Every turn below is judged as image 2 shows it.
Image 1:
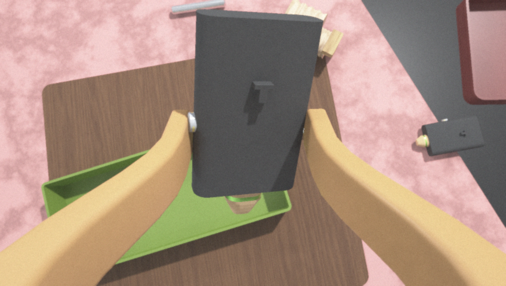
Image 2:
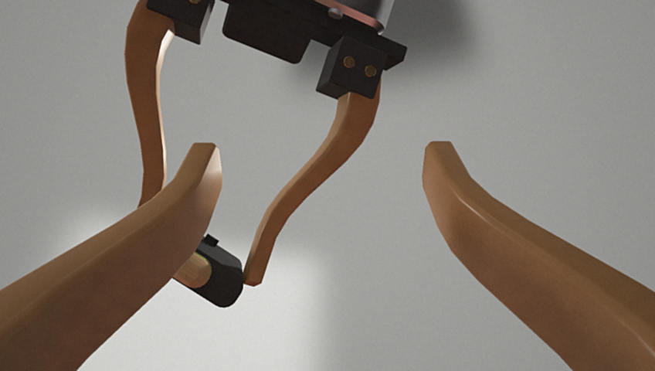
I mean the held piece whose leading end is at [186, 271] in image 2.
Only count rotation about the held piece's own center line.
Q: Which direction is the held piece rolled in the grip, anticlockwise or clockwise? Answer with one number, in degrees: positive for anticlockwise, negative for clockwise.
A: -16
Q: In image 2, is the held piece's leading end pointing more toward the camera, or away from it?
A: toward
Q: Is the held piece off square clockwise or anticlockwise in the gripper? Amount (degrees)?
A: 16° clockwise
